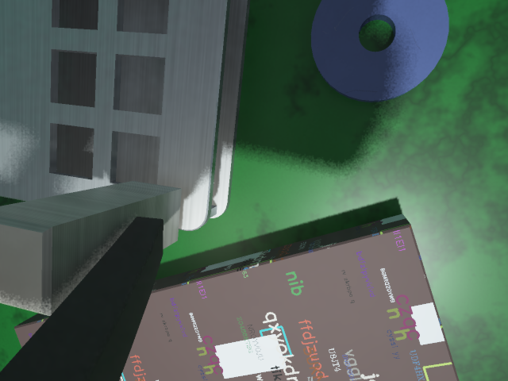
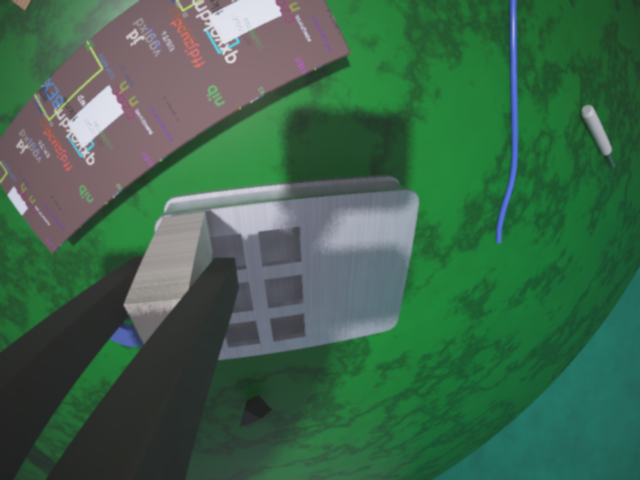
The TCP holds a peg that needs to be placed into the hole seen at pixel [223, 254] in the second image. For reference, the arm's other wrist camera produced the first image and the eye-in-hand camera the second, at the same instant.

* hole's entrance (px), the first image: (134, 160)
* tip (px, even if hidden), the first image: (157, 209)
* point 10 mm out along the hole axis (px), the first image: (113, 162)
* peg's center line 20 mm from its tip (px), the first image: (114, 225)
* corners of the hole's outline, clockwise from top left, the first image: (112, 130), (160, 136), (156, 190), (109, 182)
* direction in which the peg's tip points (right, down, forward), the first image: [0.23, -0.14, 0.96]
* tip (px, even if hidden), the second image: (188, 232)
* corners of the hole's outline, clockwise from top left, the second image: (199, 238), (241, 233), (246, 269), (207, 274)
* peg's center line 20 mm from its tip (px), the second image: (179, 263)
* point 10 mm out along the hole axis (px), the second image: (222, 269)
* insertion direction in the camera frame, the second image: [-0.24, -0.48, 0.84]
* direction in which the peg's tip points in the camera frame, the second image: [-0.24, -0.48, 0.84]
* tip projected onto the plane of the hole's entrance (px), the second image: (189, 228)
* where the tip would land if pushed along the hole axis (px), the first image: (163, 207)

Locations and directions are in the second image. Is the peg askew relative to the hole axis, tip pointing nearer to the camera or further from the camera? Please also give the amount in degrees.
0°

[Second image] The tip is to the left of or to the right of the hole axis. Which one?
left

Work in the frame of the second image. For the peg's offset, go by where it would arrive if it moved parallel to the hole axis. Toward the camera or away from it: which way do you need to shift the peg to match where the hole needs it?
Away

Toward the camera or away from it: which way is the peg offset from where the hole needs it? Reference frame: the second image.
Toward
